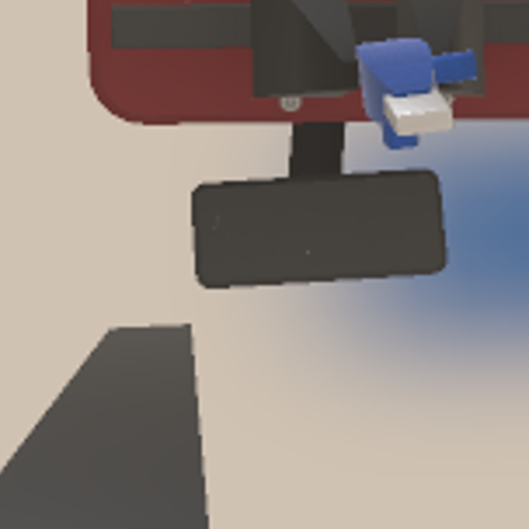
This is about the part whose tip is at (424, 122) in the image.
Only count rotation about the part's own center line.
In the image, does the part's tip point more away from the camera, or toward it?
Toward
